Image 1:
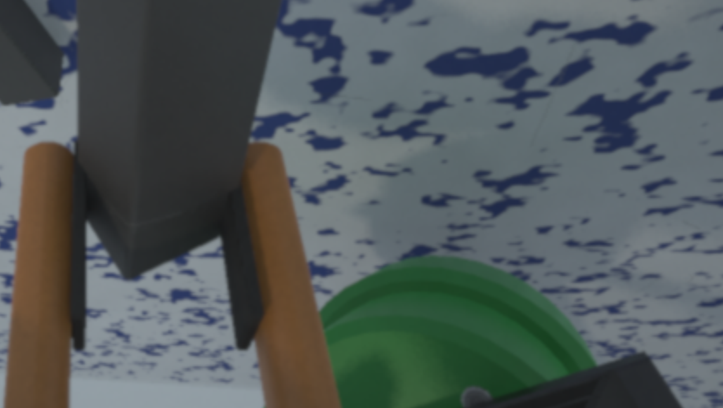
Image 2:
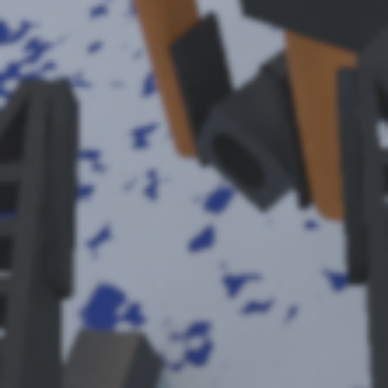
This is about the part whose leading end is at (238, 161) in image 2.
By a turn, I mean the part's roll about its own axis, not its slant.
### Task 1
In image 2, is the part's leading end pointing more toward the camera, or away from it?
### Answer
toward

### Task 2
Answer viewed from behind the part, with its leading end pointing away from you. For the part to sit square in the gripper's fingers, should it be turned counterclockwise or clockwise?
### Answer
clockwise

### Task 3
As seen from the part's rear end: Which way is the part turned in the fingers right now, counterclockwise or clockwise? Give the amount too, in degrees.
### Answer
counterclockwise, 28°

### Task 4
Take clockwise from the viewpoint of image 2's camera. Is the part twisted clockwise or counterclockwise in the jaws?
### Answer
clockwise
